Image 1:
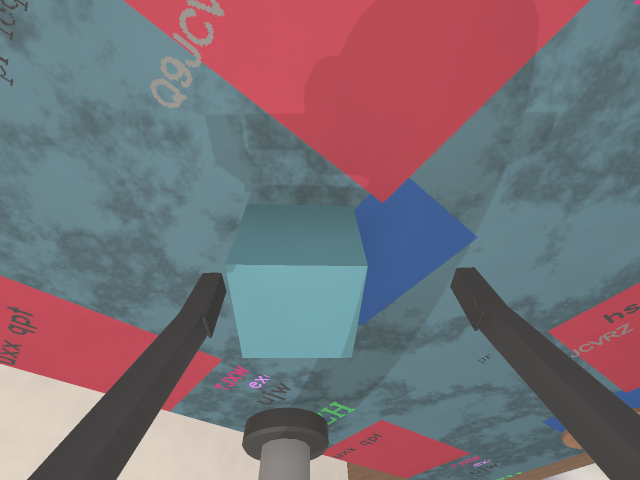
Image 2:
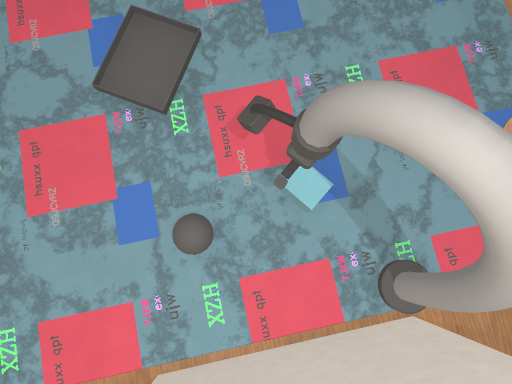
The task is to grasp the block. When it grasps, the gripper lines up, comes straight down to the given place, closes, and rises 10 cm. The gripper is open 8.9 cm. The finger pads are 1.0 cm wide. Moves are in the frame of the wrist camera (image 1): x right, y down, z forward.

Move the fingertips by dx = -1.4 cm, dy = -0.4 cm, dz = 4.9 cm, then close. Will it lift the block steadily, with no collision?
Yes.

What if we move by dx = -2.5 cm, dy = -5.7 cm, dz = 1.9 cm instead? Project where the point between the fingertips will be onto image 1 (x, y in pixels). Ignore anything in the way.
[282, 147]

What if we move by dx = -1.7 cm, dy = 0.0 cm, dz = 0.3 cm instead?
[296, 278]

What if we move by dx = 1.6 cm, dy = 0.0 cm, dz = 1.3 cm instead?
[375, 275]

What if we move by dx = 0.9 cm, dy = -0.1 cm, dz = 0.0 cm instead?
[362, 277]
